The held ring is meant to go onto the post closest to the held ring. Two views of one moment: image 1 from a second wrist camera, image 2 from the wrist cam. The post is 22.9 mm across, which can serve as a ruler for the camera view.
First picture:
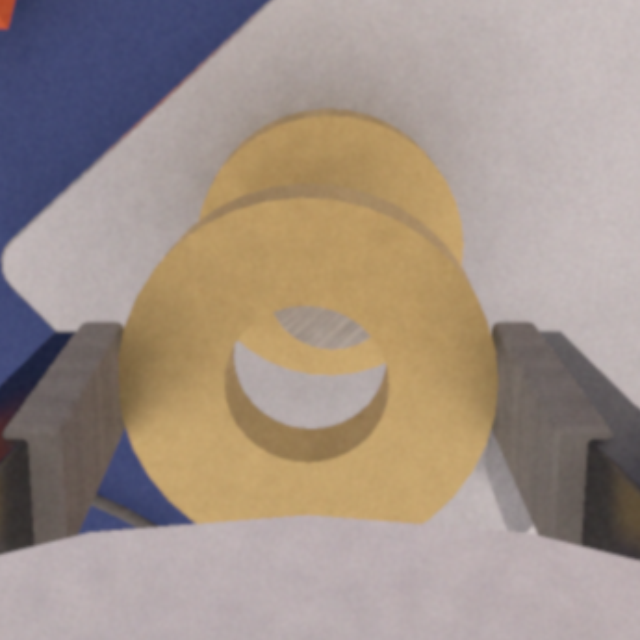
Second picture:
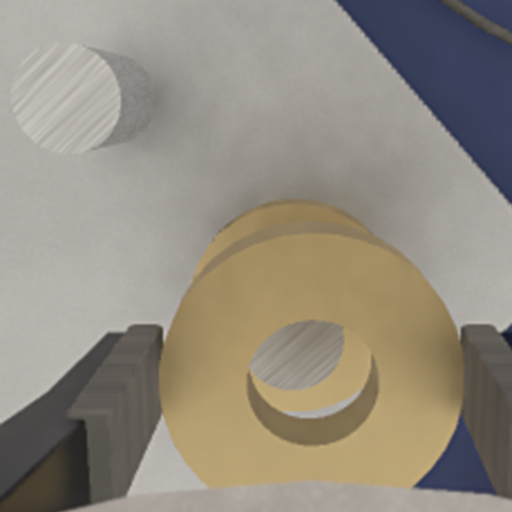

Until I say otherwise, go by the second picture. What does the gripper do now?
Tilt the held ring's rear end 3 degrees to the left, pivoting on its leading end. Shift the held ring 3.9 mm to the left and 3.7 mm away from the viewer. Then slide it straight on.
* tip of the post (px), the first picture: [332, 287]
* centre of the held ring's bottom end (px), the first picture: [310, 356]
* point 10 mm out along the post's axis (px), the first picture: [334, 304]
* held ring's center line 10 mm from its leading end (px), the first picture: [307, 379]
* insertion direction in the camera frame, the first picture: [0.00, -0.24, 0.97]
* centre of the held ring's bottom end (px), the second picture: [310, 360]
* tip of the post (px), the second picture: [292, 340]
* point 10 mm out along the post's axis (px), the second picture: [291, 354]
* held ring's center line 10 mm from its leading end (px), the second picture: [312, 379]
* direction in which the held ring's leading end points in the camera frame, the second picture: [-0.04, -0.21, 0.98]
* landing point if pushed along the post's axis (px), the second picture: [310, 325]
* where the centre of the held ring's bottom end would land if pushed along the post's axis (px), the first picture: [309, 307]
